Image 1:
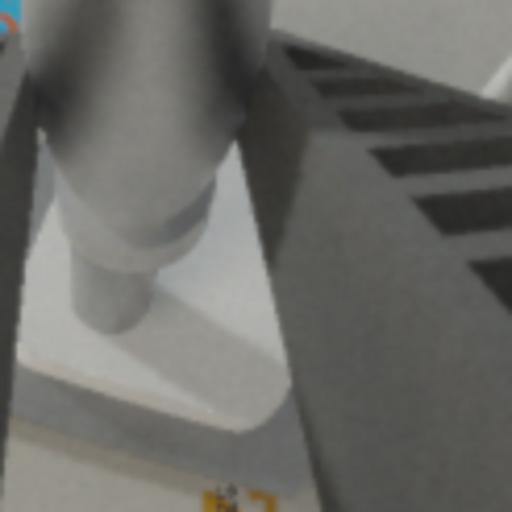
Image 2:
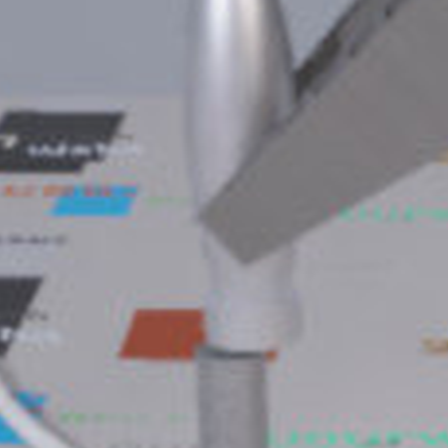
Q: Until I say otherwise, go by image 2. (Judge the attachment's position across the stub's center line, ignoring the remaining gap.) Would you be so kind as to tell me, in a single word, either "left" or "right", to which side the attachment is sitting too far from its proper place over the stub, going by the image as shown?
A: right

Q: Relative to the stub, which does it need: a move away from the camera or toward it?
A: toward

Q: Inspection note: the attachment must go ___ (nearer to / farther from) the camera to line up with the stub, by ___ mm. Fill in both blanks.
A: Nearer to, 1.0 mm

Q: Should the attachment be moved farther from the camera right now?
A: No
